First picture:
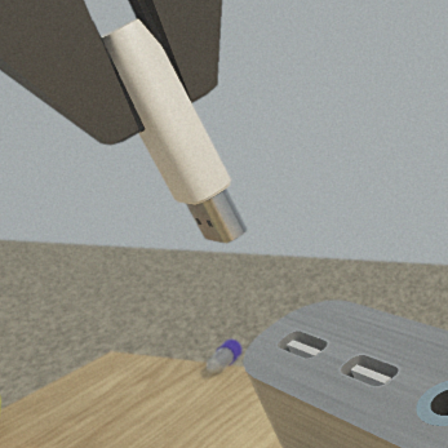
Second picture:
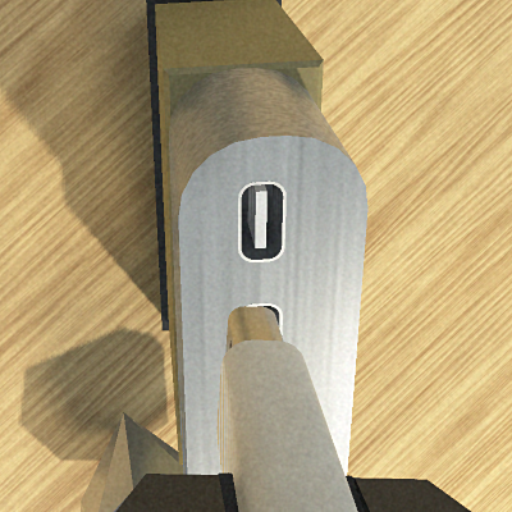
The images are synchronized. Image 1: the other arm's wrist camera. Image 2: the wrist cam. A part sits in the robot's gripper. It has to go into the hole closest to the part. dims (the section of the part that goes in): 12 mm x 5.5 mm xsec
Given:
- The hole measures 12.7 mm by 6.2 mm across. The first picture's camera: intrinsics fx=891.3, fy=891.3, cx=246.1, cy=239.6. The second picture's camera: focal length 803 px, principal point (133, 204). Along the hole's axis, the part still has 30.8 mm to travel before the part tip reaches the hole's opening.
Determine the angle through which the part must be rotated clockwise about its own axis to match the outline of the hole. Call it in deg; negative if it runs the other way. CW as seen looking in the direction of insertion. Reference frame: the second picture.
-4.7

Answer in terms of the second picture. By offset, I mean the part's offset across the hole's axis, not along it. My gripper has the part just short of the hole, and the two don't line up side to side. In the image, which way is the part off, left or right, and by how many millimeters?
Left, 6.0 mm

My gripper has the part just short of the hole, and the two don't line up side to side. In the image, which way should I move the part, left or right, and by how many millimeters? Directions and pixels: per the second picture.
Right, 6.0 mm

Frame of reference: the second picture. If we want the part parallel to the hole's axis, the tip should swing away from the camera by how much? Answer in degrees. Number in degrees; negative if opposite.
-6.3

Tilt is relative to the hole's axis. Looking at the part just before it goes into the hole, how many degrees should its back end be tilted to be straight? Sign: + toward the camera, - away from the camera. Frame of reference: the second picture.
-6.3°
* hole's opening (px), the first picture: (302, 344)
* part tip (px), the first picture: (226, 234)
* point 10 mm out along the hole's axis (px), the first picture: (285, 305)
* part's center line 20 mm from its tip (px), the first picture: (177, 143)
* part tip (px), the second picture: (249, 351)
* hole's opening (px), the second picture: (261, 222)
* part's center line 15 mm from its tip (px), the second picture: (266, 428)
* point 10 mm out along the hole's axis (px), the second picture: (272, 255)
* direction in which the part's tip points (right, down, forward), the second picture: [0.02, -0.33, 0.94]
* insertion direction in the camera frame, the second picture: [0.00, -0.43, 0.90]
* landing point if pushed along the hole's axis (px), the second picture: (222, 229)
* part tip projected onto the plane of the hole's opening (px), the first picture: (283, 361)
